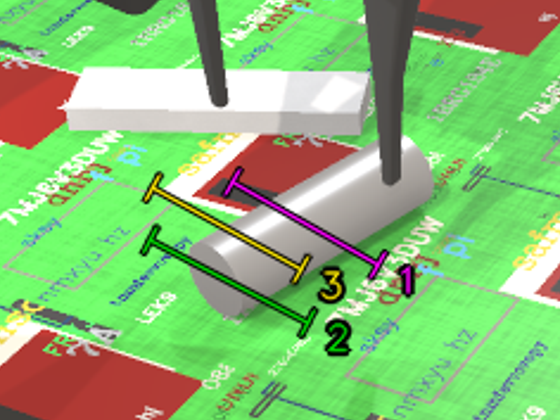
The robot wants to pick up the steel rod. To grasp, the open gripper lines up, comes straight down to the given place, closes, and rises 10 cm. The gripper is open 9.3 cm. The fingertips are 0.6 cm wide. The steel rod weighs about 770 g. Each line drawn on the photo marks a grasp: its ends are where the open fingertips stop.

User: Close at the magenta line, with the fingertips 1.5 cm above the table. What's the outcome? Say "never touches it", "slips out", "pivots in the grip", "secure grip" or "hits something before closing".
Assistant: secure grip
